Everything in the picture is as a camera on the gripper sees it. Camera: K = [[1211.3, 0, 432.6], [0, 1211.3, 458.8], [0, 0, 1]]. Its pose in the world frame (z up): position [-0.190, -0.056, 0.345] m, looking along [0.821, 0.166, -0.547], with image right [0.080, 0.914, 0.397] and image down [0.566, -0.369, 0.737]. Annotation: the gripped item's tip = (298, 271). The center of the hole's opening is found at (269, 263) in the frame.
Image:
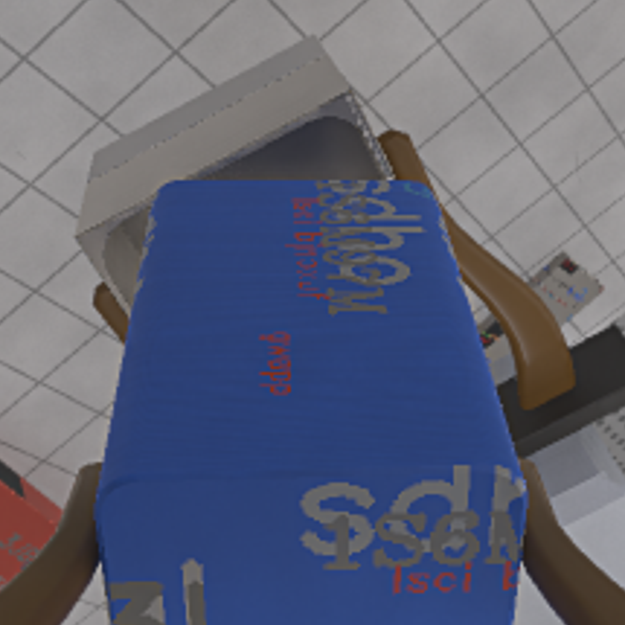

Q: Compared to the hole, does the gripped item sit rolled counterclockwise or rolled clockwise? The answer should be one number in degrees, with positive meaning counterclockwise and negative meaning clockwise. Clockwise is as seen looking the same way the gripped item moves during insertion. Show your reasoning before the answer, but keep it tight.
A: Across its tip, its midline runs from (160, 272) to (431, 270)
Matched to the hole, that would run from (180, 327) to (419, 213)
So it's rolled about 27° clockwise
Answer: -27

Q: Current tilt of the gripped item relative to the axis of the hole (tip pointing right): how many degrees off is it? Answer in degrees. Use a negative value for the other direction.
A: 5

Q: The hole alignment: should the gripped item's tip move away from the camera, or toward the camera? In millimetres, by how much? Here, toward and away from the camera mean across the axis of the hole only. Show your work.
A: Tip at (298, 271), hole at (269, 263)
Gap along the axis ≈ 17.1 mm
Pushed straight in, it lands at (289, 240)
Its miss has a component of 17.5 px toward the camera
Scale that way ≈ 5.46 px/mm
Offset = 17.5 / 5.46 = 3.2 mm
Answer: Away, 3.2 mm

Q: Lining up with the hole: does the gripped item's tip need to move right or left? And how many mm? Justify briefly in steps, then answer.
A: Tip at (298, 271), hole at (269, 263)
Gap along the axis ≈ 17.1 mm
Pushed straight in, it lands at (289, 240)
Its miss has a component of 24.6 px right
Scale that way ≈ 5.65 px/mm
Offset = 24.6 / 5.65 = 4.4 mm
Answer: Left, 4.4 mm

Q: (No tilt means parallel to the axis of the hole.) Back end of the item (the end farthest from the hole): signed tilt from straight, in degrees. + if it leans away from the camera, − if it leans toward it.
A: 6°

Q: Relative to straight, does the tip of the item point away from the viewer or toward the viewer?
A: toward

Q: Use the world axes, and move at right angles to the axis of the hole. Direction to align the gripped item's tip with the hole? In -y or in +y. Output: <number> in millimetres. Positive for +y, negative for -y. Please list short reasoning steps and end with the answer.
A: Move right ≈ -4.4 mm, along [0.00, 0.99, 0.16]
Move away from the camera ≈ 3.2 mm, along [0.90, -0.07, 0.44]
y: -4.4 × 0.99 + 3.2 × -0.07 = -4.6 mm
Answer: -4.6

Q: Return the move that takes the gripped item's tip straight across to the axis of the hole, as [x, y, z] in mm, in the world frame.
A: [2.9, -4.5, 0.7]

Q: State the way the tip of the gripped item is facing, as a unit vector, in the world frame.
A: [0.34, 0.24, -0.91]
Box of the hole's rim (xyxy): [85, 100, 440, 411]
